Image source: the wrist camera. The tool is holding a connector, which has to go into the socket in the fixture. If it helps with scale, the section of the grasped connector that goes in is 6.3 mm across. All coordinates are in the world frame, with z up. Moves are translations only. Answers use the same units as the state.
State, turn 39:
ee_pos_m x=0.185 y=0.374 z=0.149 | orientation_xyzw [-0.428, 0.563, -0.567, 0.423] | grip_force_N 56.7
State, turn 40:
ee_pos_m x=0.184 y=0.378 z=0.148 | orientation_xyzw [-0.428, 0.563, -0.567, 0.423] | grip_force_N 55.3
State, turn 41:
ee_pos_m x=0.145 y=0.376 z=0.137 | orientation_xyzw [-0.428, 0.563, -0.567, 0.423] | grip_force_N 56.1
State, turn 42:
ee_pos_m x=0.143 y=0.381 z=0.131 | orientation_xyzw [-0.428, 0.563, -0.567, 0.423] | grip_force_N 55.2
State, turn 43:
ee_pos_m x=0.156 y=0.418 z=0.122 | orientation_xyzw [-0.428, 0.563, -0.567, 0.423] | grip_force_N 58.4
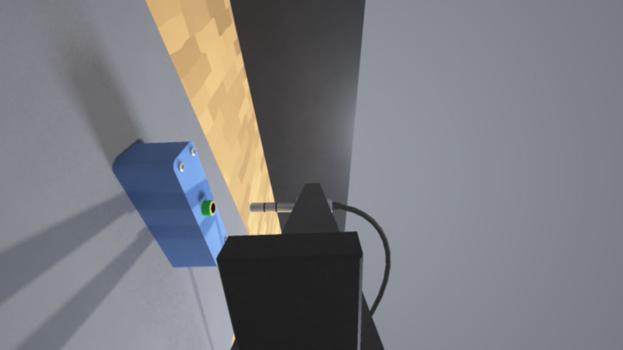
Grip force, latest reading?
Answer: 58.4 N

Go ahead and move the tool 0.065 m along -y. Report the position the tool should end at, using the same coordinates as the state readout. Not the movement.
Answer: x=0.156 y=0.353 z=0.122

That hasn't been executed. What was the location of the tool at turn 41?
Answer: x=0.145 y=0.376 z=0.137

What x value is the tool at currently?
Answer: 0.156 m
